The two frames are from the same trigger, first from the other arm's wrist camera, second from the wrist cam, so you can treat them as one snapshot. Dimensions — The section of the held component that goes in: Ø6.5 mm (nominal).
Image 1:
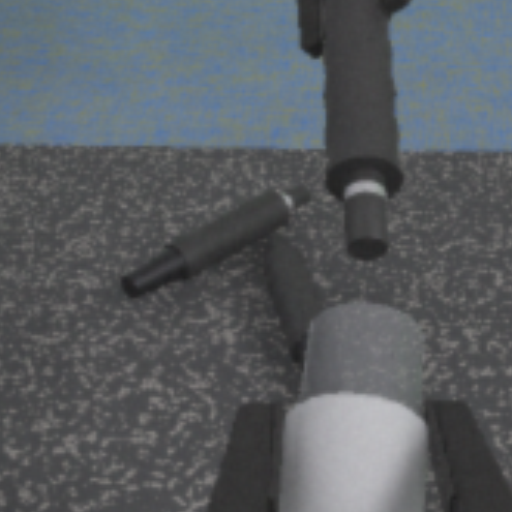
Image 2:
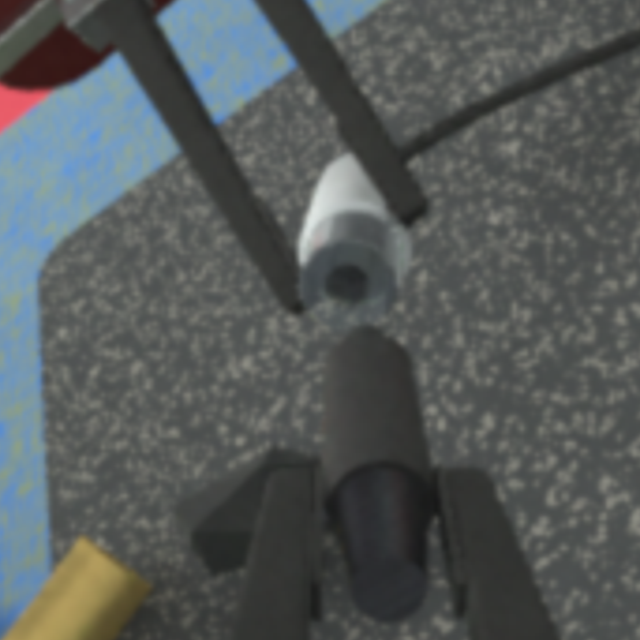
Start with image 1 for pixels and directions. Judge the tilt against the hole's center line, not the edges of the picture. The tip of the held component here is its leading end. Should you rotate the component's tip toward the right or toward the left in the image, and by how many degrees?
Toward the left, 7.3°
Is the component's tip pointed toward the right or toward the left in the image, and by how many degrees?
Toward the right, 7.3°
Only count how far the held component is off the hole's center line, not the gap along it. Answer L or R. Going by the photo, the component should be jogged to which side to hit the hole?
R
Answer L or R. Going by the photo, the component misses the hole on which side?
L
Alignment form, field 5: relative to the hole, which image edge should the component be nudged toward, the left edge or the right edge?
Right edge
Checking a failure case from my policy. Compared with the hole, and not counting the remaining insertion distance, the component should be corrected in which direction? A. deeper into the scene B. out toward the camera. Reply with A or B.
B
